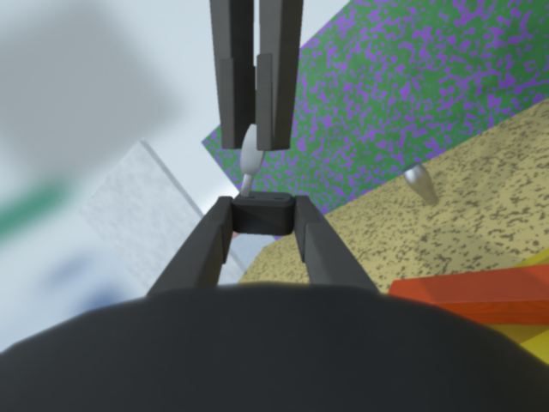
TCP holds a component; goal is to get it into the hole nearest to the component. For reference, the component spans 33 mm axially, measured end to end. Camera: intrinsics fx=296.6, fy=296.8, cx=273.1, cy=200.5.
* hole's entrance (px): [250, 197]
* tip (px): [244, 196]
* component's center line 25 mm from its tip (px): [255, 143]
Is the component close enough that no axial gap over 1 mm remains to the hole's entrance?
yes
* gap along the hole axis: 0.5 mm
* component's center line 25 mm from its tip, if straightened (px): [243, 141]
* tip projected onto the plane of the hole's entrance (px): [244, 197]
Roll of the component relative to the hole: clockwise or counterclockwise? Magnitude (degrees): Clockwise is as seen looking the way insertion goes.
Can't tell exactly from this view: somewhere between 25 degrees clockwise and 28 degrees counterclockwise. A closer look or another angle would help.
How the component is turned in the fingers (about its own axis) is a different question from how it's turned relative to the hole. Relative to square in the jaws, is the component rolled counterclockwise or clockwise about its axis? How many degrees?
Can't tell exactly from this view: probably between 24 degrees clockwise and 29 degrees counterclockwise. I'd look again from closer, or from another side.
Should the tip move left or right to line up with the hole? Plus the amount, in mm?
right, 2.5 mm
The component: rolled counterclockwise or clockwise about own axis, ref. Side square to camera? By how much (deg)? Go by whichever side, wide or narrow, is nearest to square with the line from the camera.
Can't tell exactly from this view: probably between 33 degrees clockwise and 20 degrees counterclockwise. A closer look or another angle would help.
